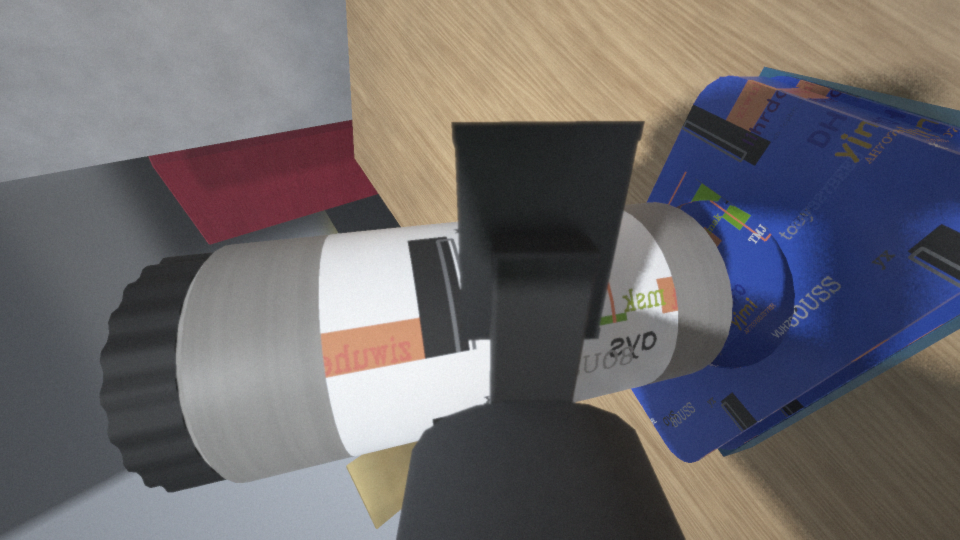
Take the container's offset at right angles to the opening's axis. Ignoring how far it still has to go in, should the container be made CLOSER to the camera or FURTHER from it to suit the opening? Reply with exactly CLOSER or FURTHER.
FURTHER
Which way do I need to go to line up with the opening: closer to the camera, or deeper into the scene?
Deeper into the scene.
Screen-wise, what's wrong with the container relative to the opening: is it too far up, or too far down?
It's too far up on the screen.
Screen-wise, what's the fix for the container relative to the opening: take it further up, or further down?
Take it further down on the screen.
